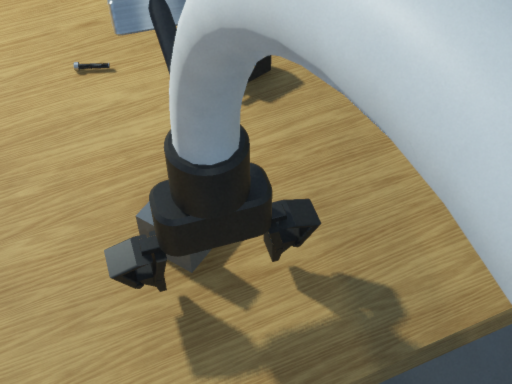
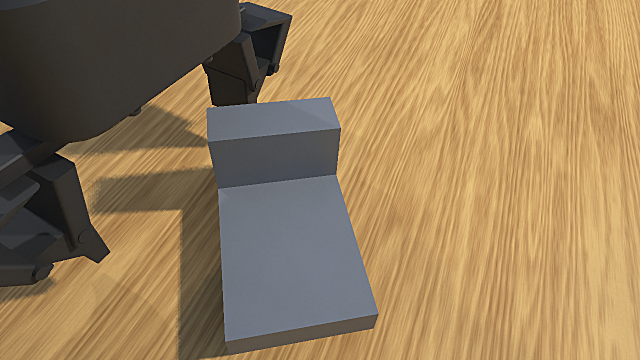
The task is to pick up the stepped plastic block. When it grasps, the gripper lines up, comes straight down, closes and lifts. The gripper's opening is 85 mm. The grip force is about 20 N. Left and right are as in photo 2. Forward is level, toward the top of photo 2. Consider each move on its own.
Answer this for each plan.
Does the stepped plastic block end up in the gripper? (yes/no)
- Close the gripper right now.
no
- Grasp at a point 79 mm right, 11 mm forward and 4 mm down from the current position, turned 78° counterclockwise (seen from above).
no
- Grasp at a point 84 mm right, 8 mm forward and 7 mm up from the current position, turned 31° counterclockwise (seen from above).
no
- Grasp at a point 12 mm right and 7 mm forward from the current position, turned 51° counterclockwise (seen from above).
yes
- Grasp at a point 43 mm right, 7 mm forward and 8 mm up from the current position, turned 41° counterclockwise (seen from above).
yes
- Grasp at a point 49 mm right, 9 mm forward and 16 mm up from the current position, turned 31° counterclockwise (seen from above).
yes
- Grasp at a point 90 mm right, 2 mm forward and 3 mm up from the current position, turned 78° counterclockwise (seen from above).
no
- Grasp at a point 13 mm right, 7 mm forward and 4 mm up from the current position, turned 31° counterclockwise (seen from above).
yes
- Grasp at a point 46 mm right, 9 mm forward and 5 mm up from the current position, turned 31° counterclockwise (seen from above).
yes
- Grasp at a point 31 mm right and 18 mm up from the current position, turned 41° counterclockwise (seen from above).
yes
